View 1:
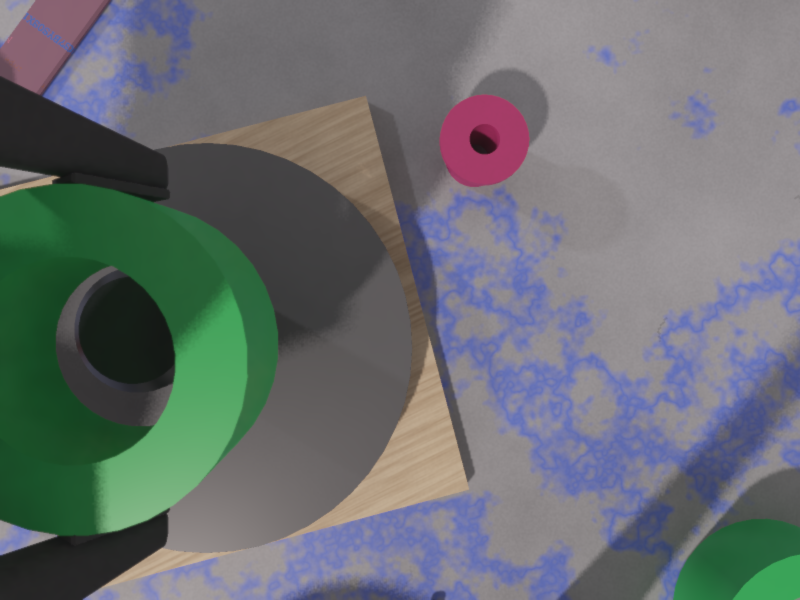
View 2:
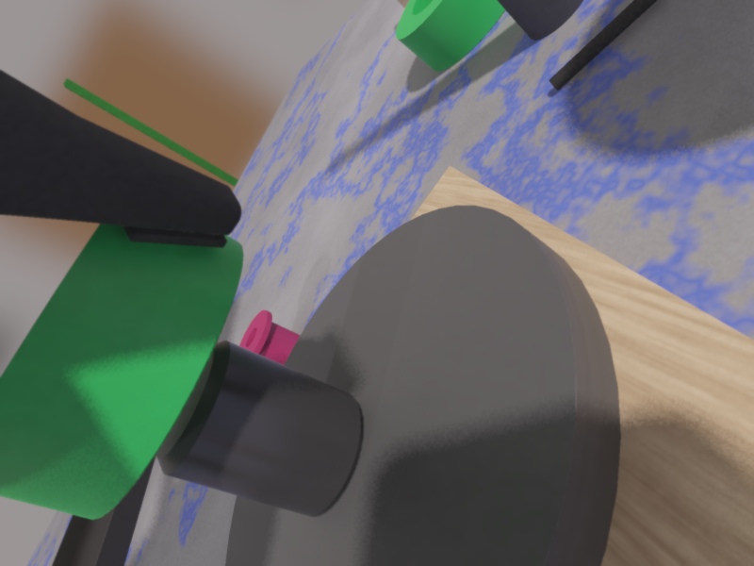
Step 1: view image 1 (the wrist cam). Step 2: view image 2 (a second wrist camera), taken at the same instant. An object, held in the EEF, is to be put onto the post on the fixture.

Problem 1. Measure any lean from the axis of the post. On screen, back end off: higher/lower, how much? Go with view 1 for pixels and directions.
Lower, 2.2°
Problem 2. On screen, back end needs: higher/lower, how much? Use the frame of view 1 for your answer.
Higher, 2.2°
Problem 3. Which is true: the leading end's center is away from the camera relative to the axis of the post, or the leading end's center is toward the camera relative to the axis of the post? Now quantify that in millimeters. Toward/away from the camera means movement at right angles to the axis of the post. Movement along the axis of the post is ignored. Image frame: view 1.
toward, 3.3 mm
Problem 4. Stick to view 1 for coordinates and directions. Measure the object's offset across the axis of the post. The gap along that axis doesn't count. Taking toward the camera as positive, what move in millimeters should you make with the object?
-3.3 mm
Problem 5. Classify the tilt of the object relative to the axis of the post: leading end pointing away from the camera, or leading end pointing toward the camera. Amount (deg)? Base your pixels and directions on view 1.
toward, 0.4°
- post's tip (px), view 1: (132, 330)
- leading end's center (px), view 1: (139, 344)
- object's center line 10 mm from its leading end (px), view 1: (107, 352)
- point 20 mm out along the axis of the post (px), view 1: (64, 338)
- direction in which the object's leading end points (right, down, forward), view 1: [-0.01, -0.04, 1.00]
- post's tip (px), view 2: (184, 399)
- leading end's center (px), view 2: (167, 365)
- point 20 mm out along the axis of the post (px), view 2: (62, 355)
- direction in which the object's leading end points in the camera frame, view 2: [0.76, 0.47, 0.44]
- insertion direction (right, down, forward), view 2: [0.79, 0.45, 0.43]
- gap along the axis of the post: 5.1 mm
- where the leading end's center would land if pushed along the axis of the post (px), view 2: (194, 376)
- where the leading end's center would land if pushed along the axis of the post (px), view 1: (152, 342)
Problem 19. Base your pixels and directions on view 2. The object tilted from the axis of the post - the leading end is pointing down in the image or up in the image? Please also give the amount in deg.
down, 1.4°
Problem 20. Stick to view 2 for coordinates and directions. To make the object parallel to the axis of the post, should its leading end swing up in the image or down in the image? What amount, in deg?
up, 1.4°
